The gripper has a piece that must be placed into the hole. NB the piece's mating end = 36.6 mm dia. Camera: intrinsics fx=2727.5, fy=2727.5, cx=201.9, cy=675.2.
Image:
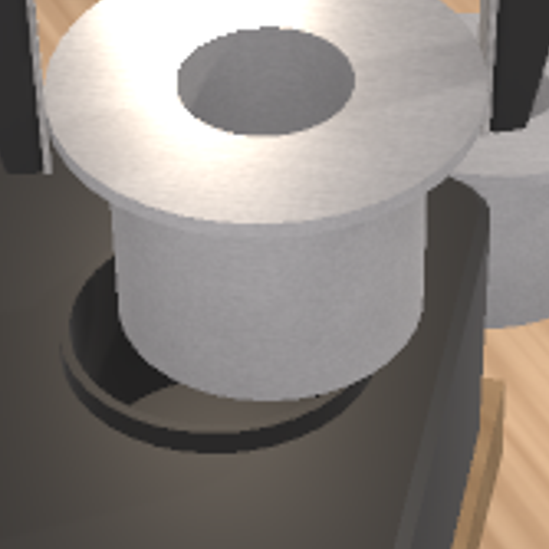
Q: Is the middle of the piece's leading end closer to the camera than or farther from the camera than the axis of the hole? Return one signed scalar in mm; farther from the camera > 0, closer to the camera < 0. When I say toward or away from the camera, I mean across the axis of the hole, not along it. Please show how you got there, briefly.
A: Leading end at (270, 295), hole at (219, 320)
Gap along the axis ≈ 7.2 mm
Pushed straight in, it lands at (271, 340)
Its miss has a component of 22.0 px closer to the camera
Scale that way ≈ 5.49 px/mm
Offset = 22.0 / 5.49 = 4.0 mm
Answer: -4.0
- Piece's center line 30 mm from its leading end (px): (265, 91)
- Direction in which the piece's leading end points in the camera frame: [0.04, 0.66, 0.75]
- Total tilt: 0°
